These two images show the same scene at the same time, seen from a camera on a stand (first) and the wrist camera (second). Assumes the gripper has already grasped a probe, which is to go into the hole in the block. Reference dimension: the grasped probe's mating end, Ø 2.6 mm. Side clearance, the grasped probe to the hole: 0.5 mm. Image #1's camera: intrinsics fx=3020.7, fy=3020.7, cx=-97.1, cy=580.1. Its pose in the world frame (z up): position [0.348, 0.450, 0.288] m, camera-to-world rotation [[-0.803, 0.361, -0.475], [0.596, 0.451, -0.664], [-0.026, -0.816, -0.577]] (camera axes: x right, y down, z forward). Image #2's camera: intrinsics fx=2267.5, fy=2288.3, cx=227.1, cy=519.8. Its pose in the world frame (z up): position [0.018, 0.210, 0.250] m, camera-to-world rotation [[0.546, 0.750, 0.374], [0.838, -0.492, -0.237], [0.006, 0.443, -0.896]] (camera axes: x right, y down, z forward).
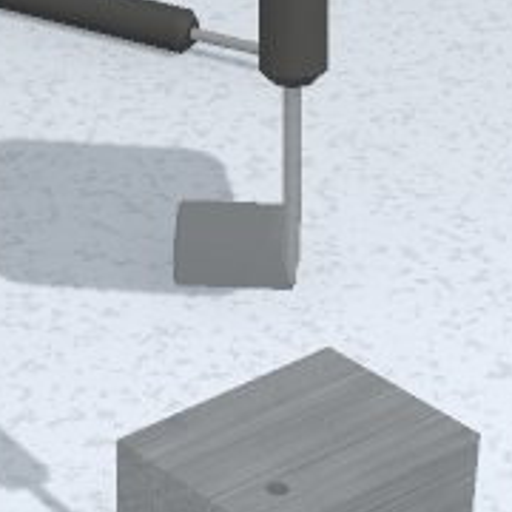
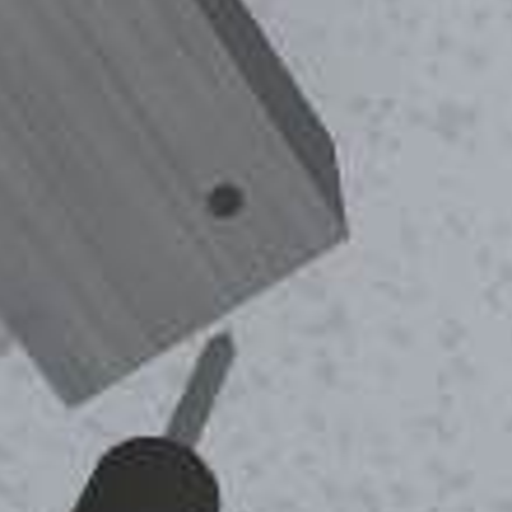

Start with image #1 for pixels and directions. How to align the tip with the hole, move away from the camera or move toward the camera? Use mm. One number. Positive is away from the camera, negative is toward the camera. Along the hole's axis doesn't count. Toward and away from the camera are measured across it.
-0.1

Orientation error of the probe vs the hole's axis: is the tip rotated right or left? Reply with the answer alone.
right

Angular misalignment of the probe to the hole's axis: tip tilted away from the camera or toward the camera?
toward

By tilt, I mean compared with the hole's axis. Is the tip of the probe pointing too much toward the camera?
Yes
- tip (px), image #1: [291, 283]
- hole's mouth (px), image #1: [277, 488]
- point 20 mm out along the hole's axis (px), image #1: [283, 376]
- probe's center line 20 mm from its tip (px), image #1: [292, 150]
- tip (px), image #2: [227, 332]
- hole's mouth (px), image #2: [225, 201]
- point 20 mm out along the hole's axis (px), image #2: [226, 271]
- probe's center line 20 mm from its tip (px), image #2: [185, 429]
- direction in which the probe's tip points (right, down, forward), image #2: [0.17, -0.45, 0.88]
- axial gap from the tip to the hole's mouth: 35.8 mm
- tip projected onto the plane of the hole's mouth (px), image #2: [225, 198]
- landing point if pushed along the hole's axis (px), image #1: [279, 488]
